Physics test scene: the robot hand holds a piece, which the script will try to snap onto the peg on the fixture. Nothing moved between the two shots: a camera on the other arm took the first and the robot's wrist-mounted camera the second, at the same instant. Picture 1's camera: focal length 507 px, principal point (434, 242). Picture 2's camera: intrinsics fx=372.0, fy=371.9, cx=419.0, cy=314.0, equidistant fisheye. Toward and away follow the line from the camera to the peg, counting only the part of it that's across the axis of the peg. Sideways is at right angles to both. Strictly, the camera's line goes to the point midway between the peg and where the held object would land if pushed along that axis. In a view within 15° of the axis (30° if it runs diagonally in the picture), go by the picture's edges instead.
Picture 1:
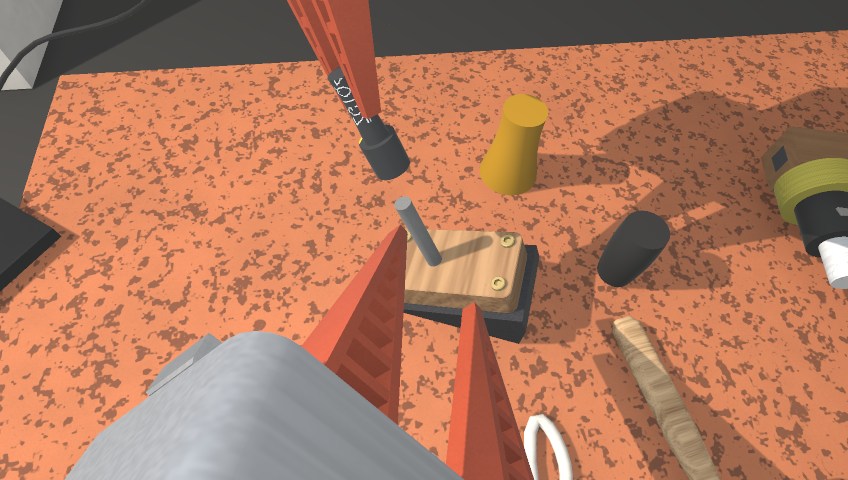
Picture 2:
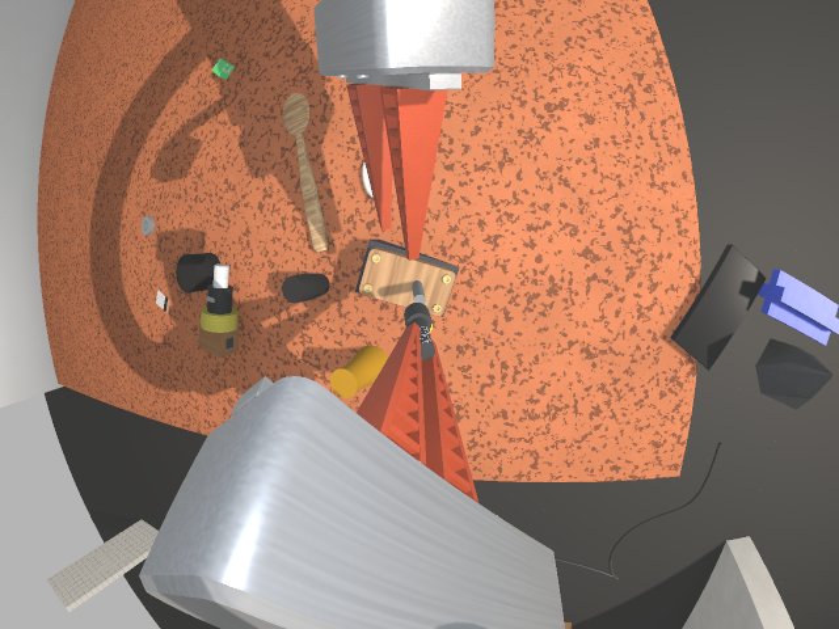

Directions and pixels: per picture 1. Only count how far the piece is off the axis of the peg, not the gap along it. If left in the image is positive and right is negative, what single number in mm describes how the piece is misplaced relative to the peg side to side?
-3.2 mm
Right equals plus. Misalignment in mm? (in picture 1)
3.2 mm
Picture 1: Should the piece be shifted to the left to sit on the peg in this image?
Yes
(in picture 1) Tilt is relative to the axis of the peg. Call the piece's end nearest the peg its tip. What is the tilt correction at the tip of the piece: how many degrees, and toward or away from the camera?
8.4° away from the camera
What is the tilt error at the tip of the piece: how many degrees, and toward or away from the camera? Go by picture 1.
8.4° toward the camera
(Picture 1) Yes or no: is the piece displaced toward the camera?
No
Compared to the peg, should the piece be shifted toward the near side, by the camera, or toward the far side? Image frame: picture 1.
Toward the near side, 2.2 mm.
